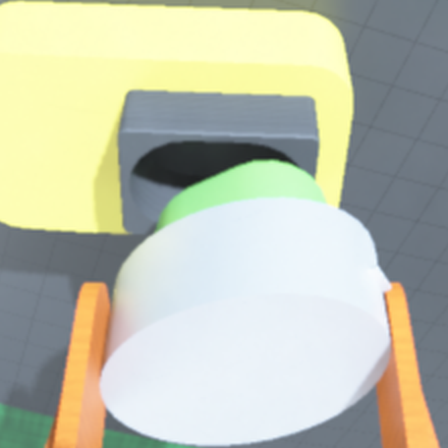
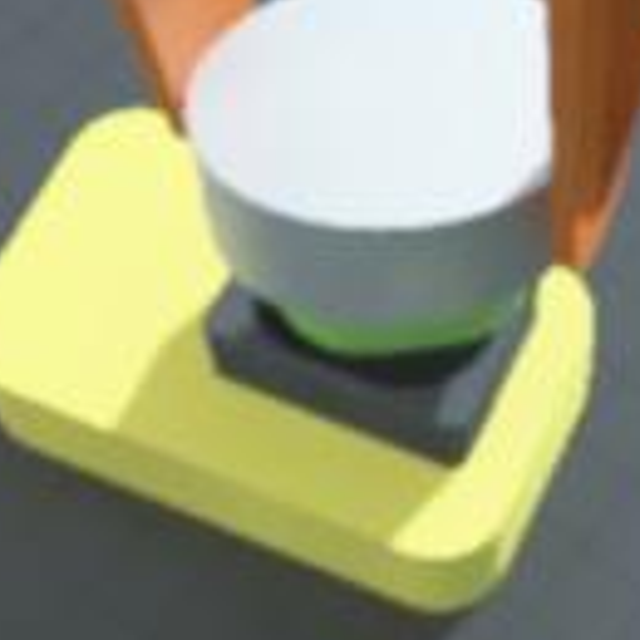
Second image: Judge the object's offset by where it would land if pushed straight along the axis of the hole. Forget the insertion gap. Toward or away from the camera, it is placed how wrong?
Too much toward the camera

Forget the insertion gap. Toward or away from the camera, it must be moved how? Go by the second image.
Away from the camera

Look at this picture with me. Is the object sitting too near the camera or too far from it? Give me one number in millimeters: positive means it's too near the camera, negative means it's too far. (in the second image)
+2.1 mm

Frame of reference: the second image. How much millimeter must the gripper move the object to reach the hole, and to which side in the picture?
4.1 mm to the left

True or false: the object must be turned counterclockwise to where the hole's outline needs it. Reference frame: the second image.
False

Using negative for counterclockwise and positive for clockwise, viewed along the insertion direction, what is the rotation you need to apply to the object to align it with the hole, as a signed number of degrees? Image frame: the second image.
+32°

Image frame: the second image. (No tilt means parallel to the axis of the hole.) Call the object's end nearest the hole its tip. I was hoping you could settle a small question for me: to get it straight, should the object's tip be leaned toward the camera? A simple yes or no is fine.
No

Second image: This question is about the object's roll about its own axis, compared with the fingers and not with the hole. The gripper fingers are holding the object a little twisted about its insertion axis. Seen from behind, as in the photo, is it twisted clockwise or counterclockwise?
Counterclockwise

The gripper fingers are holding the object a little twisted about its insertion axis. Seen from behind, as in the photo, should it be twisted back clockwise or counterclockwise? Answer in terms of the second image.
Clockwise

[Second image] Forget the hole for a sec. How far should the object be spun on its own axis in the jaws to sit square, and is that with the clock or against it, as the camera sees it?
29 degrees with the clock
